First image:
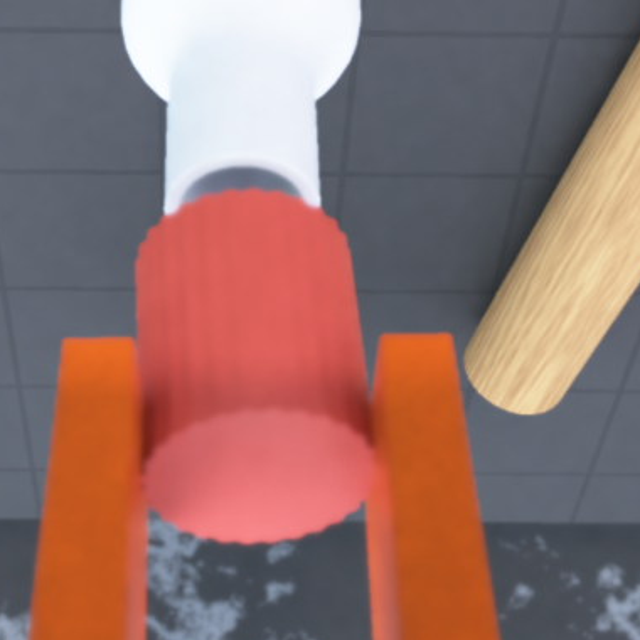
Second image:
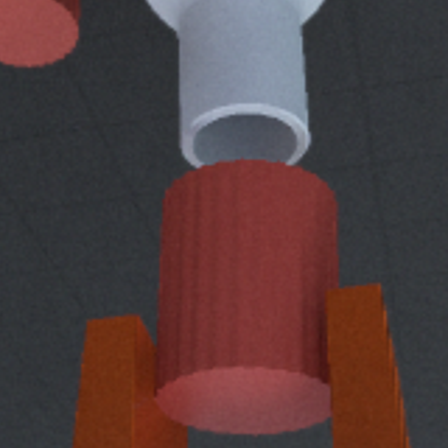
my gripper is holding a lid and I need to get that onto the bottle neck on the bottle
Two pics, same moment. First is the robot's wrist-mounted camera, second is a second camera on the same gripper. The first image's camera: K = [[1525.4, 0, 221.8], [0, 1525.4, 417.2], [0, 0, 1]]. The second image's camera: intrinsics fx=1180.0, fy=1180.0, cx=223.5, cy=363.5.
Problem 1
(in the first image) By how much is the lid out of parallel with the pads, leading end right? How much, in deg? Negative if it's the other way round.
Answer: -3
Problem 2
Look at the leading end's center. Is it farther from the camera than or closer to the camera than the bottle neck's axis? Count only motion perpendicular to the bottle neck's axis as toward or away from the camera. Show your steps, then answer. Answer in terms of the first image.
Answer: The first image: leading end at [242, 265], bottle neck at [242, 211]
The second image: leading end at [249, 206], bottle neck at [245, 145]
Let g be the gap along the axis, d the offset away from the first image's camera, and s the offset to the right in the first image
s ≈ 0.0 mm
In the first image it looks 4.9 mm out along the axis: 0.73 g + 0.69 d = 4.9
In the second image it looks 6.8 mm out along the axis: 0.82 g - 0.56 d + 0.1 s = 6.8
Solving: g = 7.6 mm, d = -1.0 mm
Final answer: closer
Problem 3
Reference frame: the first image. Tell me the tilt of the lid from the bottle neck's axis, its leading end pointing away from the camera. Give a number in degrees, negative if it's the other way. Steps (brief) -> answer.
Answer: If it were straight, the lid would be seen about 49° from end-on
It's seen about 48° from end-on
Its back end leans 49 - 48 = 1° closer to the camera, so its leading end points farther from the camera
Final answer: 1
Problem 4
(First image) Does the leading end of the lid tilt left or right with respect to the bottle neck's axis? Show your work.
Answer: Leading end at [242, 265]
20 mm back along its center line: [256, 443]
If it were straight, that would be at [244, 445]
The difference has a component of 12.9 px right
At about 11.98 px/mm, that's 12.9 / 11.98 = 1.1 mm
Its back end leans asin(1.1 / 20) = 3° that way, so its leading end points left
Final answer: left
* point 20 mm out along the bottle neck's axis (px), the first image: [243, 379]
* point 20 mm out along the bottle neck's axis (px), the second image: [252, 300]
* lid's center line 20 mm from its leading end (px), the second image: [247, 370]
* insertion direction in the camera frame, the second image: [-0.03, -0.91, 0.41]
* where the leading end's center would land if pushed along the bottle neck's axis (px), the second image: [246, 150]
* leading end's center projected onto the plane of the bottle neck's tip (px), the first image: [242, 204]
